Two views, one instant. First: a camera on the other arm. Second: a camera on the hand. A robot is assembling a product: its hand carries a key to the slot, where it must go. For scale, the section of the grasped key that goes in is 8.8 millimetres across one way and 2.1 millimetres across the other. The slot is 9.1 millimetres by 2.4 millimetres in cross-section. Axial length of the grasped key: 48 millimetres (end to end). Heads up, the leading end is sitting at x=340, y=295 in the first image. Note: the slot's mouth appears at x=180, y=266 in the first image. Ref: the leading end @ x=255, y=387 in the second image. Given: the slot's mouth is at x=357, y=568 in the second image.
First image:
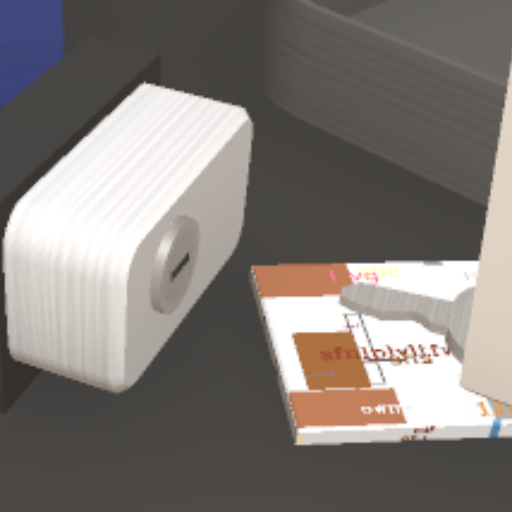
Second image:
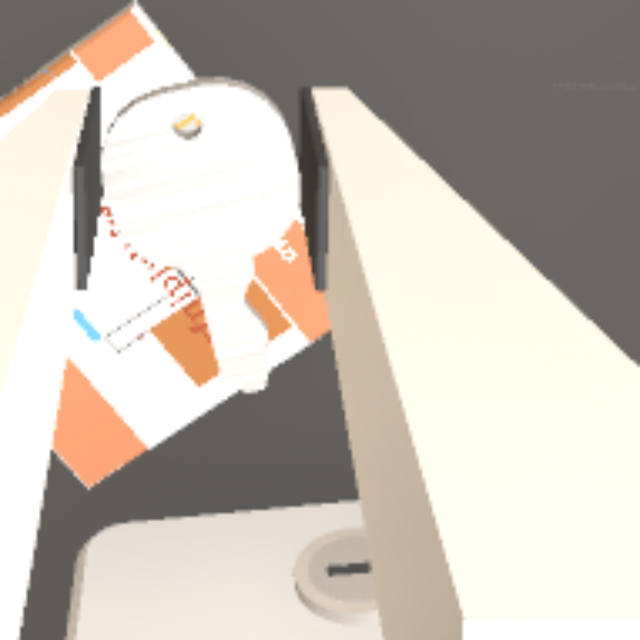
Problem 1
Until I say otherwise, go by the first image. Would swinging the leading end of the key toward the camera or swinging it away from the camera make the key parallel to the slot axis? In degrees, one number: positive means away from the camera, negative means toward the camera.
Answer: 5.6

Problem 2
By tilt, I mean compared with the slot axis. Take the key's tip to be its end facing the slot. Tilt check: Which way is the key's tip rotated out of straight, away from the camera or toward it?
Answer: The tip is rotated 5.6° toward the camera.

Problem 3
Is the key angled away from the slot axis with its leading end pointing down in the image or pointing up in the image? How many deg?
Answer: down, 4.1°

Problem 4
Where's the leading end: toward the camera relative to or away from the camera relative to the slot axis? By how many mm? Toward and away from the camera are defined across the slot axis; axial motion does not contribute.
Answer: away, 12.5 mm

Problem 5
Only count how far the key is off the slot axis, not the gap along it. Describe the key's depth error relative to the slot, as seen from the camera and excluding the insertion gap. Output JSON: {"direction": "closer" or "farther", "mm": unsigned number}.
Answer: {"direction": "farther", "mm": 12.5}

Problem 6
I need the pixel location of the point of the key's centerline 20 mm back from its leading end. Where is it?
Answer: x=441, y=317

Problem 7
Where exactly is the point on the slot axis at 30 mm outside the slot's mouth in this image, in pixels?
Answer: x=325, y=309

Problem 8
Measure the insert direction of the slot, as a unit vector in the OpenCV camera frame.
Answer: [-0.91, -0.32, 0.26]

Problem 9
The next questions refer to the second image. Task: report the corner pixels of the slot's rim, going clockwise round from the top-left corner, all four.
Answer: x=326, y=566, x=386, y=560, x=388, y=570, x=327, y=576

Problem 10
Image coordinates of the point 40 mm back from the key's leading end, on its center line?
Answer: x=192, y=141

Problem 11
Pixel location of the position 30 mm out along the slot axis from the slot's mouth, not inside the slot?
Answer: x=340, y=393

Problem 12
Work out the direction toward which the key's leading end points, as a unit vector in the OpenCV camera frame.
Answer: [0.23, 0.93, 0.27]

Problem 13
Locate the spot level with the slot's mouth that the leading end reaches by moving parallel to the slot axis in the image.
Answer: x=275, y=556

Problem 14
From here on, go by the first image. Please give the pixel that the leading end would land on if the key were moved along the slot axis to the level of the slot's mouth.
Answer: x=202, y=255

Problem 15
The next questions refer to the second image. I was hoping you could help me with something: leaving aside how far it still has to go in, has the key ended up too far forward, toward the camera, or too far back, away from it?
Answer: back

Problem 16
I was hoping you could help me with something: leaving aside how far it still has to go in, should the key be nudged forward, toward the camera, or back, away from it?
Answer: forward

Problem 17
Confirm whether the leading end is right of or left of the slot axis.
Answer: left

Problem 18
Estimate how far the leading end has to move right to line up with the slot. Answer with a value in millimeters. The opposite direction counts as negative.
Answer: 12.2
